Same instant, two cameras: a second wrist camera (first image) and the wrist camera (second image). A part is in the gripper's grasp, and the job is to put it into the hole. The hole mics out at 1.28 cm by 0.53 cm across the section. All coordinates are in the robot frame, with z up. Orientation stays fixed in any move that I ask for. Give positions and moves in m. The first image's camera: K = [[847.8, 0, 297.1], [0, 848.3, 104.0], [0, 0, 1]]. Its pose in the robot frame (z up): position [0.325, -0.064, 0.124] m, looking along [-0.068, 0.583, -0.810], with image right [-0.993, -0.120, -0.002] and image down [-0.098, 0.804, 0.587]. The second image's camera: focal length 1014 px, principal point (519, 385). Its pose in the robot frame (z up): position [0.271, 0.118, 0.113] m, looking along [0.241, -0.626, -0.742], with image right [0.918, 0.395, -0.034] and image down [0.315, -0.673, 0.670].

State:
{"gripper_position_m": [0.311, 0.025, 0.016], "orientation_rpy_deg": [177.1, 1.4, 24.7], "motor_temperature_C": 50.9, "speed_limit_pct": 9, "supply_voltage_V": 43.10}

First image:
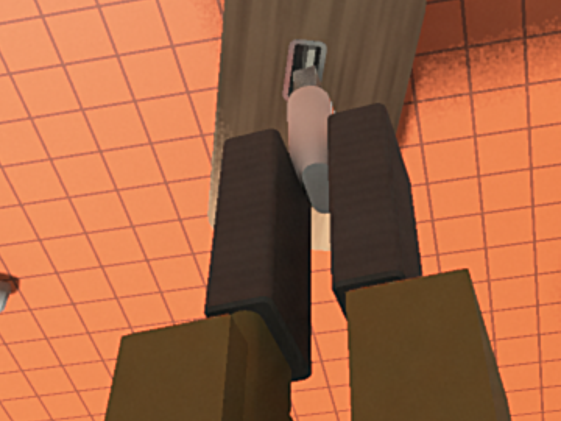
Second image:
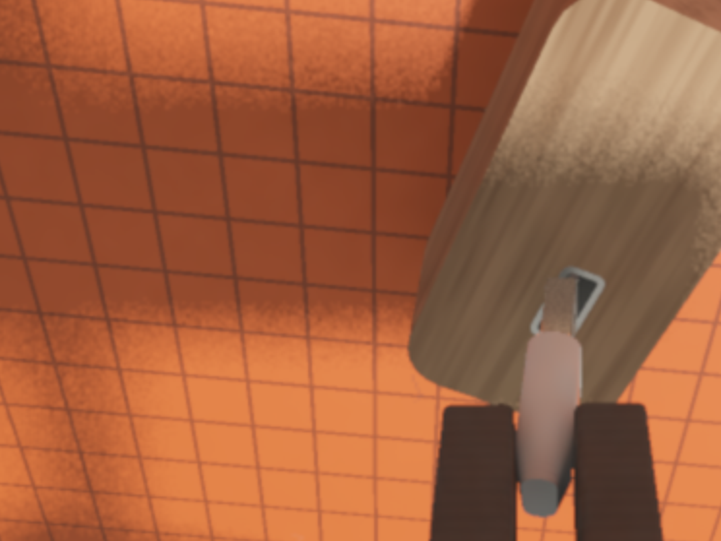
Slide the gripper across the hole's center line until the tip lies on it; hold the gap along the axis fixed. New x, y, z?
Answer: [0.313, 0.022, 0.016]
